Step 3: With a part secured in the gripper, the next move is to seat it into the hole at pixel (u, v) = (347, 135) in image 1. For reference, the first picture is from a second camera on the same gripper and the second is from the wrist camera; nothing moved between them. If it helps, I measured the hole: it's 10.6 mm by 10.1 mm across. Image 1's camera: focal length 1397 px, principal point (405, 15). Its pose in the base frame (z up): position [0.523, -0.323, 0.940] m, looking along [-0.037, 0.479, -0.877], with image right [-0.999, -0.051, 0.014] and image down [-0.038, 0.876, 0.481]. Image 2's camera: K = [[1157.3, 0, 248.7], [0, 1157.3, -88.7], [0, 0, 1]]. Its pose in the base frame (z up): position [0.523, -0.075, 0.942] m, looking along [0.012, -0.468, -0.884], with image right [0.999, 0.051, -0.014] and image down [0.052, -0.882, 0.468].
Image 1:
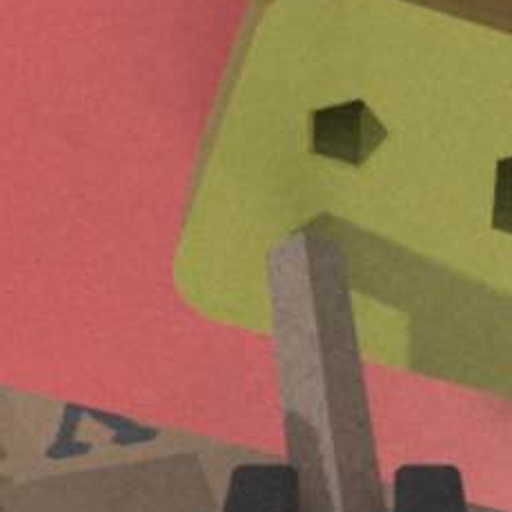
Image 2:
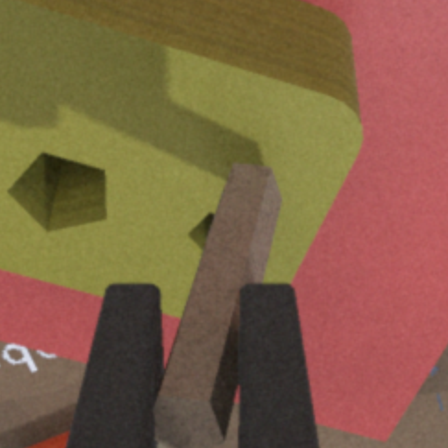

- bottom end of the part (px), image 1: (304, 258)
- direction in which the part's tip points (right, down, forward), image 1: [-0.16, -0.60, 0.78]
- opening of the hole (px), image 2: (218, 238)
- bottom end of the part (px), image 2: (252, 187)
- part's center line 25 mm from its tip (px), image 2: (225, 281)
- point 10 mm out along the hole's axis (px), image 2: (216, 280)
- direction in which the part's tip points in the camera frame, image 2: [0.16, -0.33, 0.93]
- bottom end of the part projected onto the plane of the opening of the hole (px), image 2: (252, 167)
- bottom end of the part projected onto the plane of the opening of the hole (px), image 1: (305, 234)
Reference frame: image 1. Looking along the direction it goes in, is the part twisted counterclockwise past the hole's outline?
Yes.
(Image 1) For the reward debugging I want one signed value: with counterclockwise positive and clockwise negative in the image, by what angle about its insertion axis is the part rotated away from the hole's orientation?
20°
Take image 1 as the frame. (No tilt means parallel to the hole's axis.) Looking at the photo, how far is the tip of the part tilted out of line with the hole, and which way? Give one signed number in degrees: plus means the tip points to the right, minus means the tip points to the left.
-9°
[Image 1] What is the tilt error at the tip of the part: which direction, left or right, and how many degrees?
Left, 9°
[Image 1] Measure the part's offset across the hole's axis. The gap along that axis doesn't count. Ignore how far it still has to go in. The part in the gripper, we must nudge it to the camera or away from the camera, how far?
To the camera, 16.4 mm.
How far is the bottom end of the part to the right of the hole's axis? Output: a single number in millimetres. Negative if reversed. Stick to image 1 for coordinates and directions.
-4.6
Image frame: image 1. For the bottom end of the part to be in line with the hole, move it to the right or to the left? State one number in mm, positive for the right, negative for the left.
+4.6
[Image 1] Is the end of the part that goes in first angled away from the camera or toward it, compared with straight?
toward
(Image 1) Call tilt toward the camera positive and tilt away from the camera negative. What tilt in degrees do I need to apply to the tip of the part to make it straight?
-8°
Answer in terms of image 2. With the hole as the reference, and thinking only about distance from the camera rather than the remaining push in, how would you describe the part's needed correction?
Further from the camera
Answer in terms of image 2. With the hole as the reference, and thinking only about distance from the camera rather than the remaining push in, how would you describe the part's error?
Closer to the camera than the target
